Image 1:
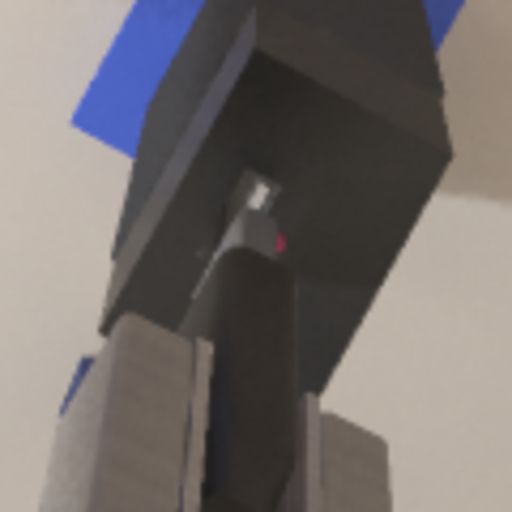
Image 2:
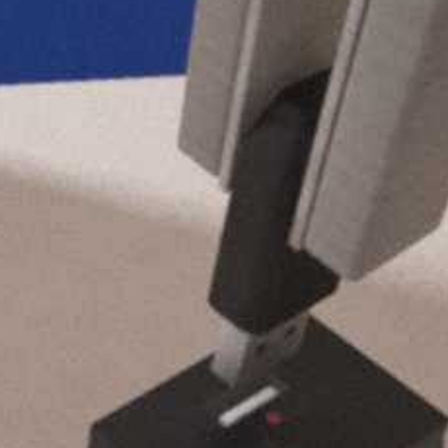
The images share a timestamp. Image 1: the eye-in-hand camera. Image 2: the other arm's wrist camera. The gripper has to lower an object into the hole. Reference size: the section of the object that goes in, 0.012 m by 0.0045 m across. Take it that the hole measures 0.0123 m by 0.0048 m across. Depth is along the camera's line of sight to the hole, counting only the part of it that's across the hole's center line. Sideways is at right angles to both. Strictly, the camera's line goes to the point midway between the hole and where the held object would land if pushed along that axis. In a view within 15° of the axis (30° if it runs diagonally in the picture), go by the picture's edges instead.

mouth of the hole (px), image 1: [239, 221]
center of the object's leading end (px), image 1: [236, 255]
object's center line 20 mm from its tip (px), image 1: [226, 373]
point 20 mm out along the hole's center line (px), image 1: [230, 327]
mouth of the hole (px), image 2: [245, 396]
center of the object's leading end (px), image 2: [254, 360]
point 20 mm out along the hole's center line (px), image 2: [274, 289]
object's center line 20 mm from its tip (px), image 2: [285, 246]
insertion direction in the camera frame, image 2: [0.00, 0.70, 0.72]
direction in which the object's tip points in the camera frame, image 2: [0.00, 0.70, 0.72]
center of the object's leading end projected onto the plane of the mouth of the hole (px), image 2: [245, 396]
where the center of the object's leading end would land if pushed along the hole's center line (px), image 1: [239, 221]
